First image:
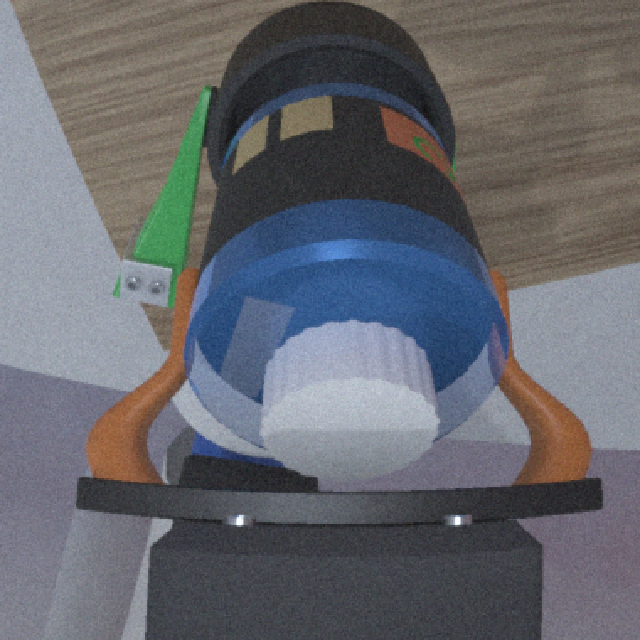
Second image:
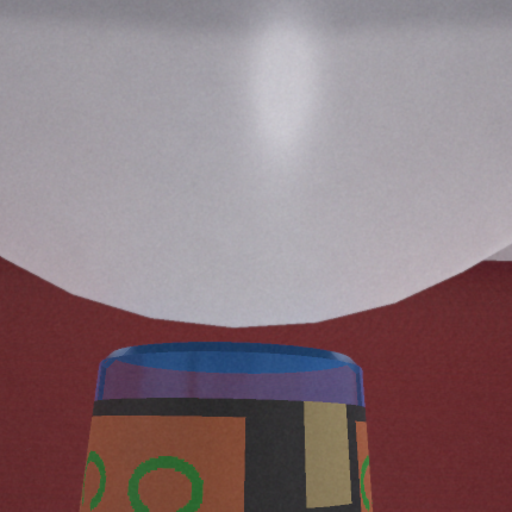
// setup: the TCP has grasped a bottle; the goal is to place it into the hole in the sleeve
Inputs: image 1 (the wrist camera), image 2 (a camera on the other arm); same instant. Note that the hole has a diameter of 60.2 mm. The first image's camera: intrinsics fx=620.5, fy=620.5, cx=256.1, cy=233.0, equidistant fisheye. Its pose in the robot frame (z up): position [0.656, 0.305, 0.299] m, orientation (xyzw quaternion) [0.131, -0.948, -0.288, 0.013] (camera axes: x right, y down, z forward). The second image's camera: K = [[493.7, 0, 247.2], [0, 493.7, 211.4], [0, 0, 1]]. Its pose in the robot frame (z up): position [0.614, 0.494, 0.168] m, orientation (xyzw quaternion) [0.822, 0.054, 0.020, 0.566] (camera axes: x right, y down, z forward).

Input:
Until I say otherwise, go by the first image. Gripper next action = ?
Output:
It's lined up and straight, so slide it straight in.
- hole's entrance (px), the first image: (331, 153)
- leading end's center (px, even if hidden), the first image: (335, 185)
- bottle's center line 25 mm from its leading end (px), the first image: (340, 244)
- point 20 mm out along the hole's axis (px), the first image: (334, 191)
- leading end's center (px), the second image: (231, 361)
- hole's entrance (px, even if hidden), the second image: (235, 286)
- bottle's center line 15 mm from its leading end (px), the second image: (229, 432)
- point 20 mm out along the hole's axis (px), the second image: (232, 372)
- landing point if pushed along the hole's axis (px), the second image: (233, 287)
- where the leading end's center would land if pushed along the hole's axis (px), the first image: (333, 152)
